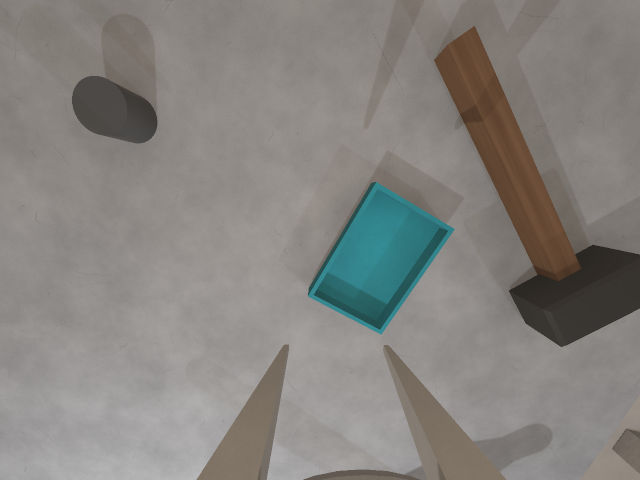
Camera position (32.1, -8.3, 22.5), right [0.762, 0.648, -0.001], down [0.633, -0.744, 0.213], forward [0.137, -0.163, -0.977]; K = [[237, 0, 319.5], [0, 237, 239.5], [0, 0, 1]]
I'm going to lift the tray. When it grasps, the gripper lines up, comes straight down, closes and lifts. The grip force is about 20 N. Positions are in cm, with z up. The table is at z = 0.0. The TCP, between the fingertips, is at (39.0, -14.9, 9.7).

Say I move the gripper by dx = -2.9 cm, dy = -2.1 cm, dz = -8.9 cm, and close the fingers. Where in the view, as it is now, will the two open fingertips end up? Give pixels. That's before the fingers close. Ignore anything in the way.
(264, 285) and (323, 285)

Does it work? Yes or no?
Yes

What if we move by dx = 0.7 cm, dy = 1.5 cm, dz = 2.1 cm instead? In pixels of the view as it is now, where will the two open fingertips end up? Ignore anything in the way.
(311, 362) and (423, 363)

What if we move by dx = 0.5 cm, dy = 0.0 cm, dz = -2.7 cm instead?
(298, 326) and (378, 327)

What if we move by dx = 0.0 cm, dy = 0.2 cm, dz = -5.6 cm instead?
(298, 302) and (367, 302)

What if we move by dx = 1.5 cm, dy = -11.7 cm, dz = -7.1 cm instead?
(235, 388) and (294, 388)

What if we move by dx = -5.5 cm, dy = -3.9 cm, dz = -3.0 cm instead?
(202, 313) and (281, 313)

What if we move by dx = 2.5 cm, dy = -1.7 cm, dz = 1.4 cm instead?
(301, 407) and (401, 407)

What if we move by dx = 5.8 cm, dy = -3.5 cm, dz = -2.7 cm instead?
(323, 397) and (397, 397)

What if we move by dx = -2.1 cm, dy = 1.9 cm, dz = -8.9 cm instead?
(296, 260) and (356, 260)
